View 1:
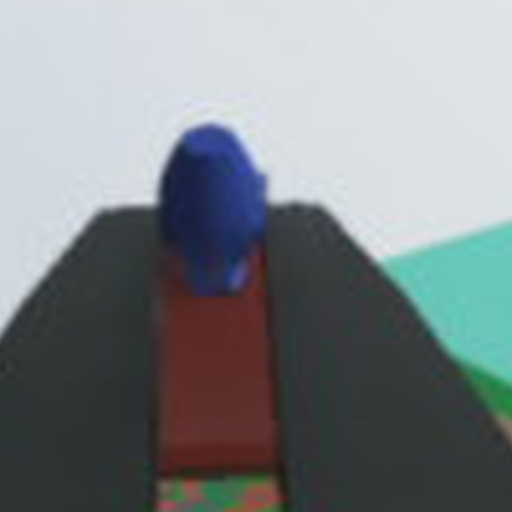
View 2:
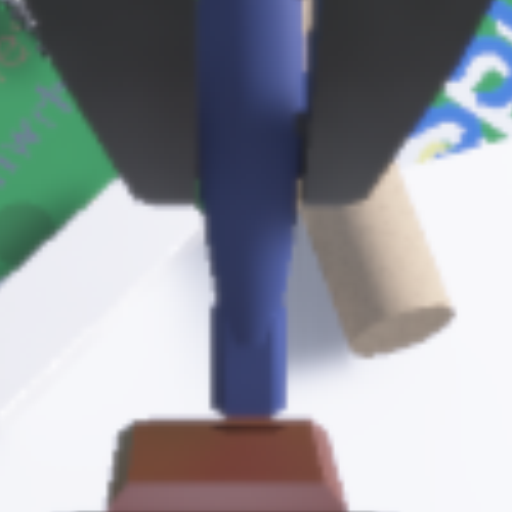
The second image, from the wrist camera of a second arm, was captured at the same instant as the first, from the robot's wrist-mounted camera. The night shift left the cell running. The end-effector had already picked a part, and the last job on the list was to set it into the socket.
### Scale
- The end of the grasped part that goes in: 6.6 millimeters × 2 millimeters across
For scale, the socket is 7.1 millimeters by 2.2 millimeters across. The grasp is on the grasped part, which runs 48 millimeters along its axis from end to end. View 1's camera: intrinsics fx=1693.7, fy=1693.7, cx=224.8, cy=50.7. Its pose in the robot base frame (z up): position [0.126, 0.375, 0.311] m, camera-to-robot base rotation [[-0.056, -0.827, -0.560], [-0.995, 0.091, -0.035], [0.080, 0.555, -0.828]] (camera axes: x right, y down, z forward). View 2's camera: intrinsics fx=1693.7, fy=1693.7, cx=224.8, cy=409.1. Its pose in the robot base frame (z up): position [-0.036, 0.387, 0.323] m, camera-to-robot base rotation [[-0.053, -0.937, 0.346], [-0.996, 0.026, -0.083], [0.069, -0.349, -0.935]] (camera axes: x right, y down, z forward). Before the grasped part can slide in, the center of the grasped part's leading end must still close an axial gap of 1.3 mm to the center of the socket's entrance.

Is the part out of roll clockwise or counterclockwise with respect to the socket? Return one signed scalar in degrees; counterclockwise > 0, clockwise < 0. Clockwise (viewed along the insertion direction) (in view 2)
0

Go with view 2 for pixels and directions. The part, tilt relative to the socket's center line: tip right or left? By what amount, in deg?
0°

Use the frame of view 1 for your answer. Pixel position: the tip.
[212, 283]

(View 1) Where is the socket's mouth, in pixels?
[212, 286]

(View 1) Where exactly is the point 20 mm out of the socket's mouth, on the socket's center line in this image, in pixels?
[210, 238]

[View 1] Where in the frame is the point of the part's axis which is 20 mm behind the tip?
[210, 234]

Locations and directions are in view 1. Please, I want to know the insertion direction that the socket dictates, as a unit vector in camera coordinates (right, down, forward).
[0.00, 0.34, 0.94]

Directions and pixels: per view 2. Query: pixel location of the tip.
[249, 414]

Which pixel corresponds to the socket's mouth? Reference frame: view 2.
[249, 428]

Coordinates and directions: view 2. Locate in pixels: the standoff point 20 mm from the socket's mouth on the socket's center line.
[249, 198]

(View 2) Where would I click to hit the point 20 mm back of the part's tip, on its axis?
[249, 182]

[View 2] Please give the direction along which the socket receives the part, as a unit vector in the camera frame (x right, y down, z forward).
[0.00, 0.96, 0.27]

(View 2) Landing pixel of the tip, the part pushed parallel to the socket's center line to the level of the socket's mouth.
[249, 428]

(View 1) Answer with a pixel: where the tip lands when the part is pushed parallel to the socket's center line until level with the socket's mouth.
[212, 286]

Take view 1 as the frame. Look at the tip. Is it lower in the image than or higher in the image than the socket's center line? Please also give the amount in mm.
0.0 mm

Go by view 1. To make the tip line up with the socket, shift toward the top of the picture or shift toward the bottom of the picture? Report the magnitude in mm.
0.0 mm
